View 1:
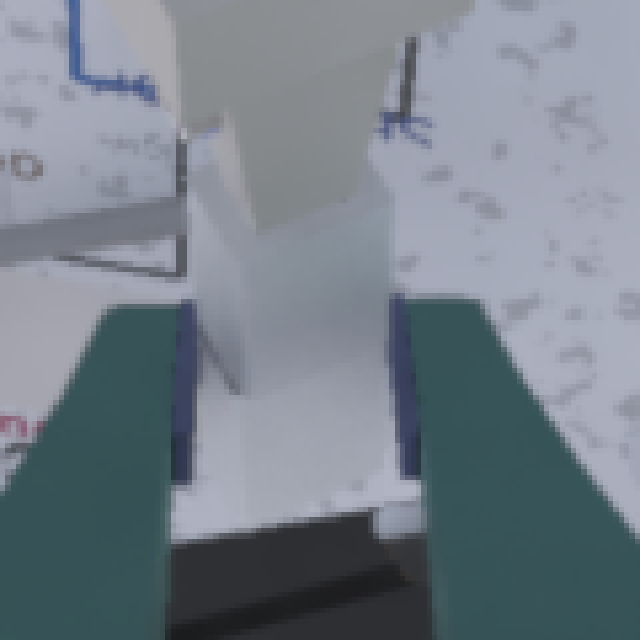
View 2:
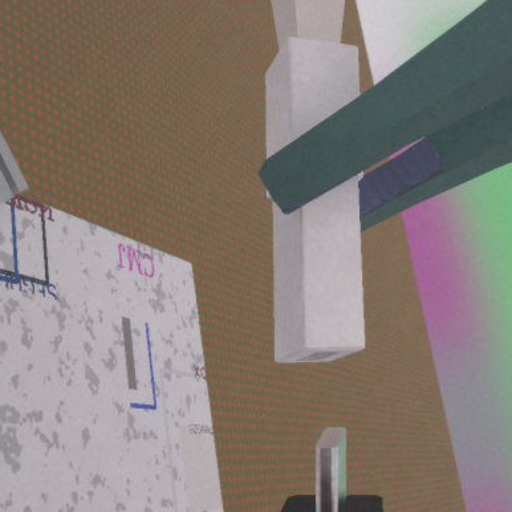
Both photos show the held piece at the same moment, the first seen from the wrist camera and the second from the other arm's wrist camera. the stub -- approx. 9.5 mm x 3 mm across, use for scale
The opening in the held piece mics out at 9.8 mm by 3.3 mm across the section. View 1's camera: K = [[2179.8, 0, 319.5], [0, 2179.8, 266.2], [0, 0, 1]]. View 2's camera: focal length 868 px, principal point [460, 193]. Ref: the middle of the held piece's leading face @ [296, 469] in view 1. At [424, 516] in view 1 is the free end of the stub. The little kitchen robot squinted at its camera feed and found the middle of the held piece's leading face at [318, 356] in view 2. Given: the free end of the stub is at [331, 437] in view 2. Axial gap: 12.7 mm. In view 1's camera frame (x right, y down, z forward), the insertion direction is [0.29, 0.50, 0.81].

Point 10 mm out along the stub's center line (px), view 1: [396, 470]
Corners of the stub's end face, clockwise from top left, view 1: [374, 509], [473, 493], [475, 522], [376, 538]
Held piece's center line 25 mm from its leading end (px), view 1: [292, 306]
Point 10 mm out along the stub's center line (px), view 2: [330, 363]
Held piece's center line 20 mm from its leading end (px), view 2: [314, 202]
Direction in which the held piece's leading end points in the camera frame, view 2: [0.07, 0.96, -0.27]
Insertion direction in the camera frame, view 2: [0.00, 1.00, 0.02]
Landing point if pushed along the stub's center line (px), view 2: [318, 457]
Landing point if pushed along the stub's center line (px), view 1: [337, 527]
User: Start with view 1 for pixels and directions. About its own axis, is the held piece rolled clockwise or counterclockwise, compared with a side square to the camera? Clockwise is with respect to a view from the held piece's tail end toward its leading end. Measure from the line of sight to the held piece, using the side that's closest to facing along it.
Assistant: Counterclockwise
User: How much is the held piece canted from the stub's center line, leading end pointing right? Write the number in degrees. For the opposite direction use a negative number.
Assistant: -17
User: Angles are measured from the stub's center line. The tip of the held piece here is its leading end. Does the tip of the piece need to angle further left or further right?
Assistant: Further right
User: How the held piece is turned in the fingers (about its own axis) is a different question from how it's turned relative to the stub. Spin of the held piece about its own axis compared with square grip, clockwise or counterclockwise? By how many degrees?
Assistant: 26° counterclockwise
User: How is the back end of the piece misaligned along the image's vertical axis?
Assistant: Tilted up
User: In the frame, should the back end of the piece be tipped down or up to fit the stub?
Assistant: down
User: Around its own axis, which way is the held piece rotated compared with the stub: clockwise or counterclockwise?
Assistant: Counterclockwise
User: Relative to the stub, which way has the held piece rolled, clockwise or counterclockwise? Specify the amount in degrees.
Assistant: 26° counterclockwise
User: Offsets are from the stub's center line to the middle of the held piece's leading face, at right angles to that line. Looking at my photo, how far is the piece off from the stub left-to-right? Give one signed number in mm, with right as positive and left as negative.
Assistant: -8.5 mm
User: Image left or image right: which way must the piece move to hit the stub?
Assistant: Image right
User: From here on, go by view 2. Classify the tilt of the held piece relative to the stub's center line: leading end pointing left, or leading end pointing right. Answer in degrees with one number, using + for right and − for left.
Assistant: 1
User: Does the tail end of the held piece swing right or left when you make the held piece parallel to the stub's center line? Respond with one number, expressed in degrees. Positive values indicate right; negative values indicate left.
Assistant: 1
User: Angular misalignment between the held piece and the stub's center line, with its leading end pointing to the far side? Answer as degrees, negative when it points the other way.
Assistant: -17
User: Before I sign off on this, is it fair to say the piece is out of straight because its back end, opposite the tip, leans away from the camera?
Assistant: Yes
